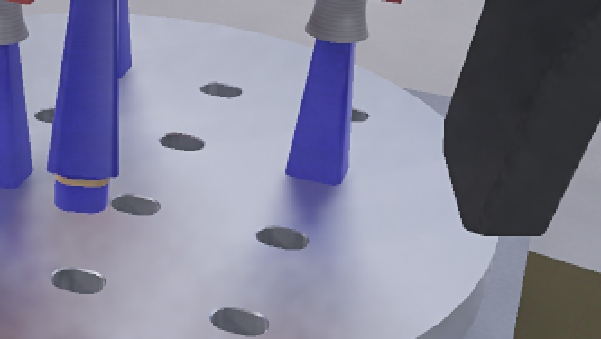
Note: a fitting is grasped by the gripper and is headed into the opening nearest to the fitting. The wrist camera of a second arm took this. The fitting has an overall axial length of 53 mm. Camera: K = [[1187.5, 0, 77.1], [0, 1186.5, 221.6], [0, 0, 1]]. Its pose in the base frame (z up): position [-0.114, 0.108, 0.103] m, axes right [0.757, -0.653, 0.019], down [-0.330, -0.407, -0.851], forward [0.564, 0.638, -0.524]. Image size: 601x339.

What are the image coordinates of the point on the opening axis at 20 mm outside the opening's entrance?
[81, 152]
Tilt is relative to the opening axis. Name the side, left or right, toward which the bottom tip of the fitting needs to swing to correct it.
right
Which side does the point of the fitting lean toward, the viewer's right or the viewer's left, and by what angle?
The viewer's left, 2°
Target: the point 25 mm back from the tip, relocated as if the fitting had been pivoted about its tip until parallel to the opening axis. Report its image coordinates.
[84, 24]
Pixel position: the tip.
[80, 205]
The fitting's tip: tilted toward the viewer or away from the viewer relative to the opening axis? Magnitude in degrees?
Toward, 6 deg
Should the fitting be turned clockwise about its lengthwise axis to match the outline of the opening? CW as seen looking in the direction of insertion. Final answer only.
Yes
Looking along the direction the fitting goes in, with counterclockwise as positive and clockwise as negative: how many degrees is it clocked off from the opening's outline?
20°
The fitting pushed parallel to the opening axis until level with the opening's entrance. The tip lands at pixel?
[78, 290]
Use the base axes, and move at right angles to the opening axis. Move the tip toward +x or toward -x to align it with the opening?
+x
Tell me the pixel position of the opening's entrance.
[78, 280]
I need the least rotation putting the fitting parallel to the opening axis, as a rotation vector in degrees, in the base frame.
[3, -6, 0]
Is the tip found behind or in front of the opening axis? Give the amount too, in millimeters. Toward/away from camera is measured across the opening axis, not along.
In front, 2 mm
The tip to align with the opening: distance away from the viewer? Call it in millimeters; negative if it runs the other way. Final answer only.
2
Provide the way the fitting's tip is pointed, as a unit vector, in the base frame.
[-0.10, -0.05, -0.99]
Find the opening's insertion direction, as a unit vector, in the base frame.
[0.00, 0.00, -1.00]
